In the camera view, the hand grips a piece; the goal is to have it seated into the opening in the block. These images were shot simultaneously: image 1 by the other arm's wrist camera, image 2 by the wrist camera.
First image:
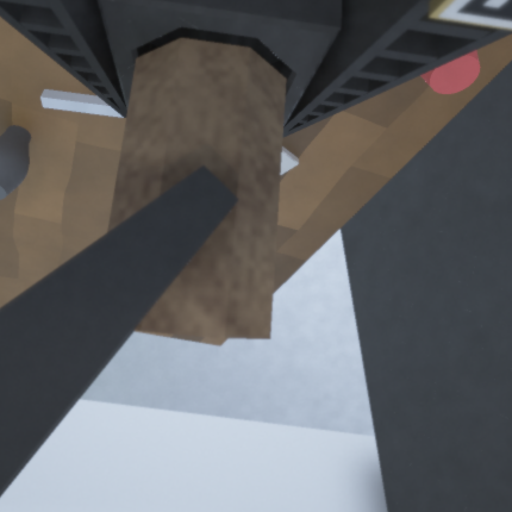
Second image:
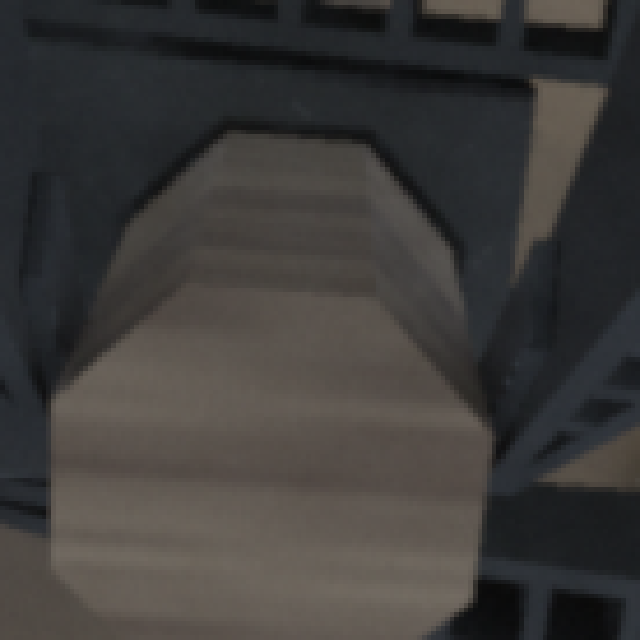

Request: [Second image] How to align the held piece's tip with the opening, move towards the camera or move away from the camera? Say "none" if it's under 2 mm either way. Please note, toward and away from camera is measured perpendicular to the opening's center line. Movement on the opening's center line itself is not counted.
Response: none
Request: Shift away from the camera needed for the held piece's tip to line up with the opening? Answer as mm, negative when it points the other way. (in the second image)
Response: +0.5
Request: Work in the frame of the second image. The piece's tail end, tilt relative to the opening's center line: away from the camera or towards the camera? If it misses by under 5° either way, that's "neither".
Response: neither
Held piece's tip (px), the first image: (210, 84)
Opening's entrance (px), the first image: (212, 79)
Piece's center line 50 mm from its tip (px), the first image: (186, 296)
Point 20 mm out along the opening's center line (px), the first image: (203, 157)
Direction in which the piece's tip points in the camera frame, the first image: [0.09, -0.96, 0.27]
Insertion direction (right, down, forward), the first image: [0.10, -0.96, 0.27]
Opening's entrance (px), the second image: (286, 303)
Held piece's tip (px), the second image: (286, 302)
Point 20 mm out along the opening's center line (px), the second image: (281, 360)
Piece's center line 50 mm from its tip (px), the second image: (270, 474)
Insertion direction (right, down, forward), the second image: [-0.01, -0.51, 0.86]
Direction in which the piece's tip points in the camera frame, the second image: [-0.01, -0.51, 0.86]
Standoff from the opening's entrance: 1.3 mm
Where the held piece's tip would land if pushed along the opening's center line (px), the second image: (286, 298)
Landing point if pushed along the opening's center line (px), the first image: (210, 79)
